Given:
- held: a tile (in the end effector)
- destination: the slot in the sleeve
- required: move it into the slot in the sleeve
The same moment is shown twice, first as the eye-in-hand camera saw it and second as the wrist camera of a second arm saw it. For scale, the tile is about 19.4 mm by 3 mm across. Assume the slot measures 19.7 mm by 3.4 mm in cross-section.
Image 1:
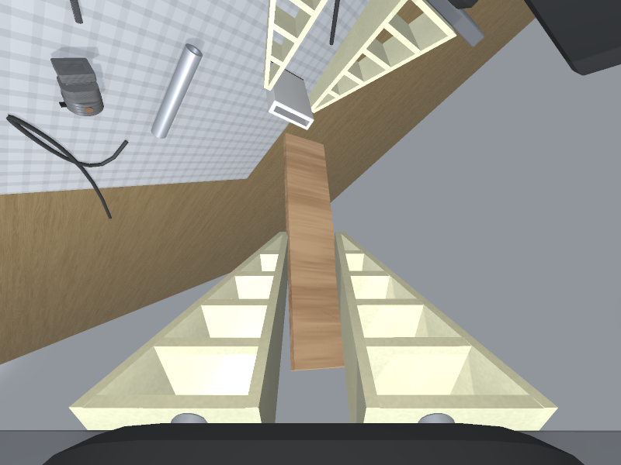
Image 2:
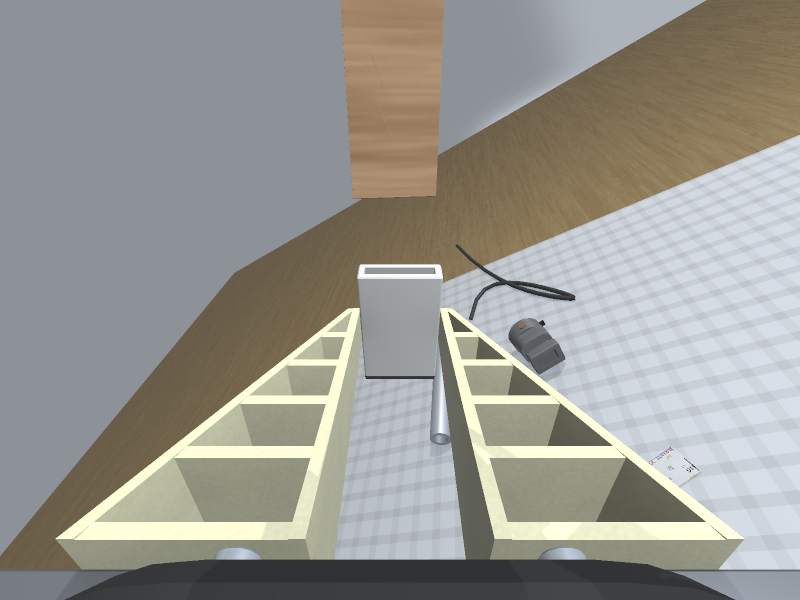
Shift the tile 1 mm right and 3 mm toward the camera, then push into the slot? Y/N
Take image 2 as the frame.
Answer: No. That move goes the wrong way. Swing the tile's rear end 9 deg toward the camera, pivoting on its tip. Turn it 8 deg clockwise, as seen from its rear end. Move the tile 1 mm right and 3 mm away from the camera. Then slide it straight in.
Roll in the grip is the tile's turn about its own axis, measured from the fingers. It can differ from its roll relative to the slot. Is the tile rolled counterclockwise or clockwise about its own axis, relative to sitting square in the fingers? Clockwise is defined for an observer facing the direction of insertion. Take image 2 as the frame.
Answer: Clockwise
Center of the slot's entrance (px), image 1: [292, 116]
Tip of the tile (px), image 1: [303, 140]
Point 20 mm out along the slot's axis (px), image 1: [296, 141]
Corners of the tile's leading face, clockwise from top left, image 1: [285, 132], [323, 144], [320, 148], [283, 137]
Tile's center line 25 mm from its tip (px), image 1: [307, 184]
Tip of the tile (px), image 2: [394, 196]
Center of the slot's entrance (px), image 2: [399, 270]
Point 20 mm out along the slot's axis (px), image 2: [399, 201]
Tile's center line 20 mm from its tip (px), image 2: [393, 99]
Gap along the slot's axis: 23 mm
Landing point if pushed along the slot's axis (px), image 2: [395, 277]
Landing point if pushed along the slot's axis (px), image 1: [297, 112]
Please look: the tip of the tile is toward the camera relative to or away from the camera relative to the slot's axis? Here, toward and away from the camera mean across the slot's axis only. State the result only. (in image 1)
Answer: Toward
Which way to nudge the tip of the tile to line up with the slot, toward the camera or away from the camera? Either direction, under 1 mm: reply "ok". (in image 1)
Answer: Away
